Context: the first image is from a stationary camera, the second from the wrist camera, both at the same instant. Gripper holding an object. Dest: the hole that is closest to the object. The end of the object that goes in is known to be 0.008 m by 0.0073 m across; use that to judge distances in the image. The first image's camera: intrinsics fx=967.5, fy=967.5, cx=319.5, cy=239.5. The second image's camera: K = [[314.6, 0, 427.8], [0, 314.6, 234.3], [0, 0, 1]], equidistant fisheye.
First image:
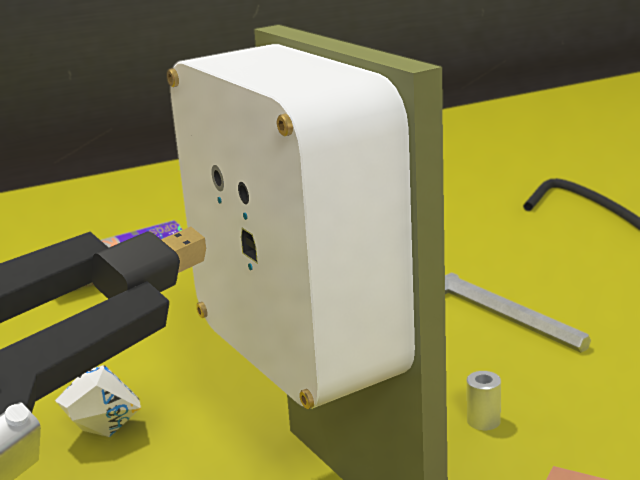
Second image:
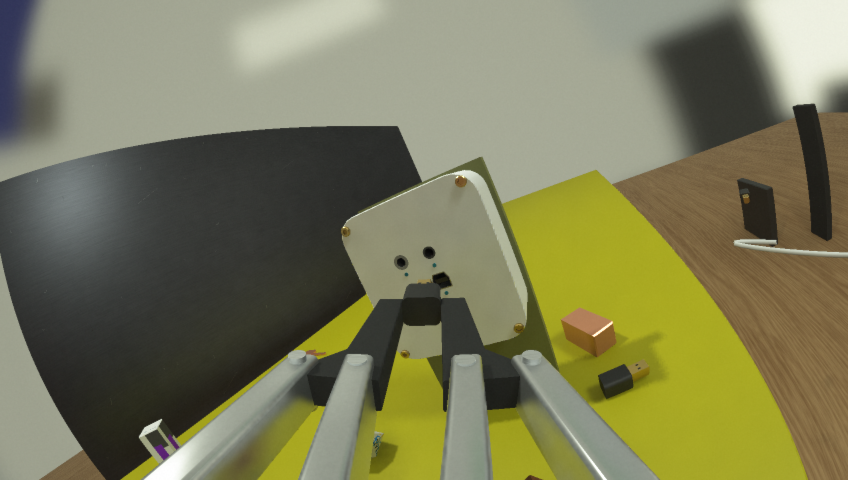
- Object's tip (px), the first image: (196, 242)
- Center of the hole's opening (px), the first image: (248, 244)
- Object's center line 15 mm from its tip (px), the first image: (153, 261)
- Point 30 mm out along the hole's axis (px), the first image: (146, 274)
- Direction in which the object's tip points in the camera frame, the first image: [0.66, -0.34, 0.67]
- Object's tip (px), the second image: (424, 286)
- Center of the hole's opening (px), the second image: (441, 280)
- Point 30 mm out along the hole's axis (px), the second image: (422, 309)
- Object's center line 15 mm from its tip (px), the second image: (423, 298)
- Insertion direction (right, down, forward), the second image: [0.29, -0.24, 0.92]
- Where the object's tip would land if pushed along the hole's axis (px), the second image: (433, 275)
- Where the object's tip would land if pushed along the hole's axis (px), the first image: (242, 229)

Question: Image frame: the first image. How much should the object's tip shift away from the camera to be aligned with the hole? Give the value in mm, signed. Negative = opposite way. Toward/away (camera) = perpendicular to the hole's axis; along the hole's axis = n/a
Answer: -0.9

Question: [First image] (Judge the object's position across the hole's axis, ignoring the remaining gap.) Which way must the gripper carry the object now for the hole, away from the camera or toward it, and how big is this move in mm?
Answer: Toward the camera, 0.9 mm.

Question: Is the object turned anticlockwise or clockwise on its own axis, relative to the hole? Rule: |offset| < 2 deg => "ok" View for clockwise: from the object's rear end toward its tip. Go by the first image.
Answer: Clockwise

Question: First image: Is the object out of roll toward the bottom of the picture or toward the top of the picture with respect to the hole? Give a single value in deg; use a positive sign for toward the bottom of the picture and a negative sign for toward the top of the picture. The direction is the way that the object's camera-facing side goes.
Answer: 22

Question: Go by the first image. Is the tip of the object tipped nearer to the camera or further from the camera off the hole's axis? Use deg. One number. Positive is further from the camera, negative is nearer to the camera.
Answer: 15

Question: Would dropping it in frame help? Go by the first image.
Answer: Yes

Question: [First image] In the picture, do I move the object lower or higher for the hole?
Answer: Move it lower in the picture.

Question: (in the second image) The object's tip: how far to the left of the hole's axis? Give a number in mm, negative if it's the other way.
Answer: 4.0

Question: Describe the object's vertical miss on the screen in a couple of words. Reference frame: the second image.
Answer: Too far up

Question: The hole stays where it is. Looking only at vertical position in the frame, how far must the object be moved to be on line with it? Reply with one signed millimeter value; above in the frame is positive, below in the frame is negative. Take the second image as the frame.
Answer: -2.3 mm
